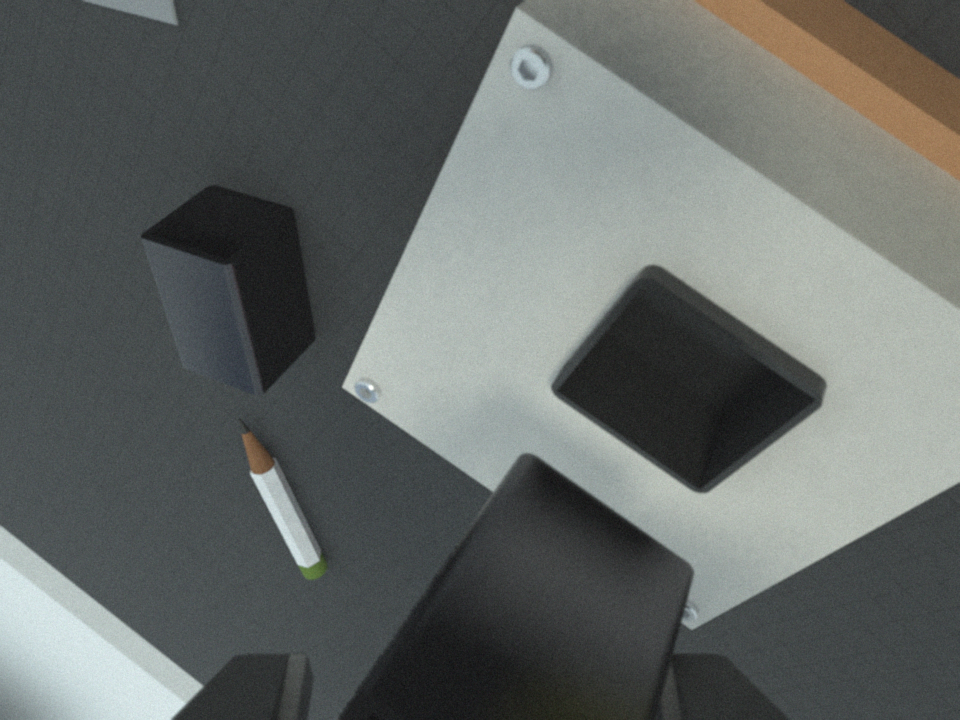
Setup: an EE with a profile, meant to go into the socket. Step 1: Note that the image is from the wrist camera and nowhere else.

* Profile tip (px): [560, 569]
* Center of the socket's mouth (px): [674, 395]
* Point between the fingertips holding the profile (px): [479, 663]
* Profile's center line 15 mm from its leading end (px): [527, 637]
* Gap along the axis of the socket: 29 mm
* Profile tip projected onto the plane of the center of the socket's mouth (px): [622, 439]
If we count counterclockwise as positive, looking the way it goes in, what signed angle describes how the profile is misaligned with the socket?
3°
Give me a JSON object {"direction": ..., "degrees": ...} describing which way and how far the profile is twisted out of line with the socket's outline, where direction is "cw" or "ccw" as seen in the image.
{"direction": "ccw", "degrees": 3}
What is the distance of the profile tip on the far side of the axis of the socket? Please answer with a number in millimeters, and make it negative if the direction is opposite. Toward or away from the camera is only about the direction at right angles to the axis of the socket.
15
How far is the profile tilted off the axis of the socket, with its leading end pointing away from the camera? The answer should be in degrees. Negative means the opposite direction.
16
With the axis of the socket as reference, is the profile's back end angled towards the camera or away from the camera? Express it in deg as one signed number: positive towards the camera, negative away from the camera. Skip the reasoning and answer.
16
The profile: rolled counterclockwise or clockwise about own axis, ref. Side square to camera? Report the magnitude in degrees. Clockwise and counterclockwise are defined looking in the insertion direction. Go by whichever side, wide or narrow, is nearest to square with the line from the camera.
10 degrees clockwise
